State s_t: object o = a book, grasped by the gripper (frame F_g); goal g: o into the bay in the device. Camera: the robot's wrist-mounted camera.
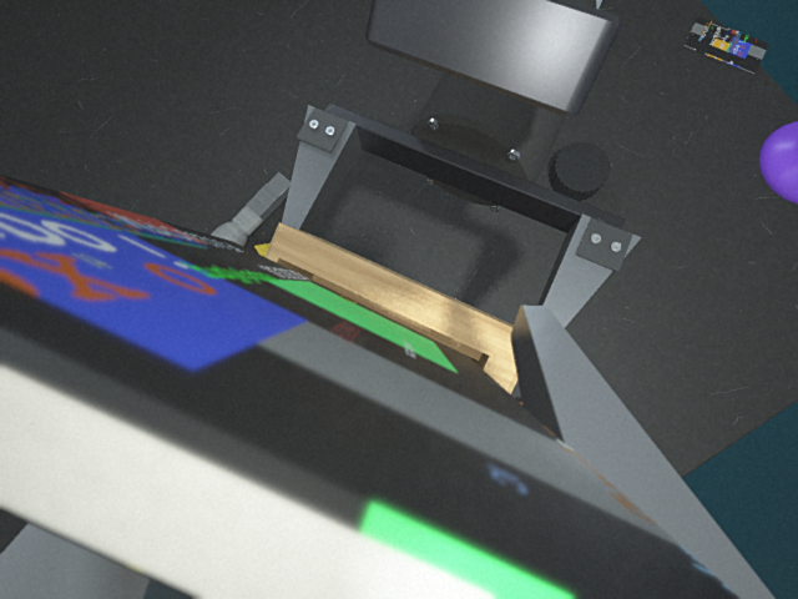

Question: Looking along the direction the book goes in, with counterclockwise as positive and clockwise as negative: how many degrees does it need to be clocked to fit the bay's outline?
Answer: 2°
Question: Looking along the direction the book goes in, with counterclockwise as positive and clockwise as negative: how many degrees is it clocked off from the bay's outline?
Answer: -2°
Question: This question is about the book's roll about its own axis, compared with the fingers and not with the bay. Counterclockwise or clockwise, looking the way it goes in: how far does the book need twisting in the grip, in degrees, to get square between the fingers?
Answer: counterclockwise, 25 degrees
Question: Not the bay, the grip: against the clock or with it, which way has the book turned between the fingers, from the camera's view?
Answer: with
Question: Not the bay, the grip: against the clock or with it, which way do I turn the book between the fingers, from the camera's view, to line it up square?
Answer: against
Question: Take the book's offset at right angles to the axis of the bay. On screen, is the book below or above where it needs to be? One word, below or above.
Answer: above
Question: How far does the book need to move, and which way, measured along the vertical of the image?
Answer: 2.6 mm toward the bottom
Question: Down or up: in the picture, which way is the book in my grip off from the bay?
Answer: up
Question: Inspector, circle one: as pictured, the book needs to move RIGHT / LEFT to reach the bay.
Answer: Right
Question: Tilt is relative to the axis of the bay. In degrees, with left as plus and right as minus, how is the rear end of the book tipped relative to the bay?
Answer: -11°
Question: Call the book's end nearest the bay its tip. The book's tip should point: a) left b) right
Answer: b
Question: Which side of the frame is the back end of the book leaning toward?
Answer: Right
